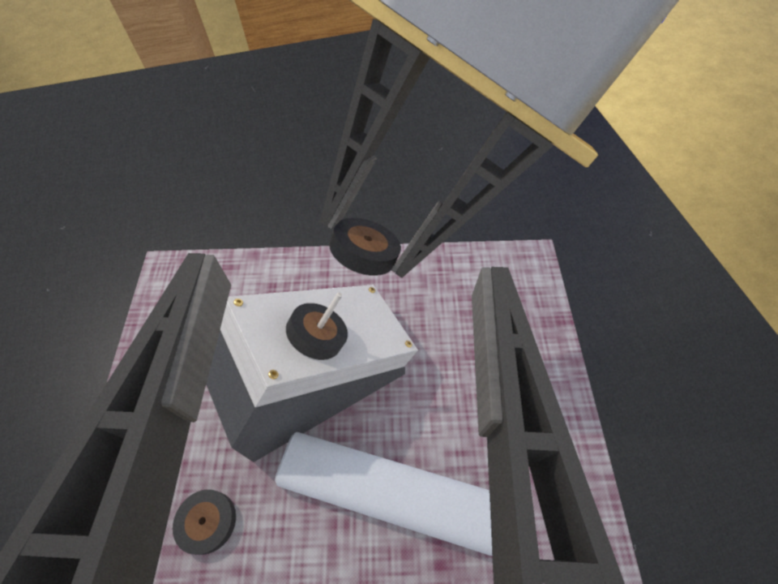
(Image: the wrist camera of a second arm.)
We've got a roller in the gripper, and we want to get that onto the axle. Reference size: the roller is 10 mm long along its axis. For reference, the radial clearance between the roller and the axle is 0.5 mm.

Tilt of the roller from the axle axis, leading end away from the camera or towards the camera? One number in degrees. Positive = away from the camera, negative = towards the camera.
+3
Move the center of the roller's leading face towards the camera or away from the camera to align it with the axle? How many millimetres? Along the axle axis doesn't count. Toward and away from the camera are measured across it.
Towards, 2.1 mm
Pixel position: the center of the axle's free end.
(340, 294)
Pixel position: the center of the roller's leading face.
(362, 254)
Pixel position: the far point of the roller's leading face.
(371, 238)
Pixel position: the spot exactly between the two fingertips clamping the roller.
(365, 245)
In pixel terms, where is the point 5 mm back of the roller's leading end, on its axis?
(365, 246)
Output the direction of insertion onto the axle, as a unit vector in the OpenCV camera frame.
[-0.48, 0.68, 0.56]
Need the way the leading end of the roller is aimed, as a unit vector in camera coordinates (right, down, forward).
[-0.33, 0.72, 0.60]
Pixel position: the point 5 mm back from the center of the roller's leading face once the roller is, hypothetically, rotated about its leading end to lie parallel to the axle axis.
(366, 246)
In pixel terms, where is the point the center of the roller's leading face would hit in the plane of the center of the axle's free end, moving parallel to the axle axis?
(339, 290)
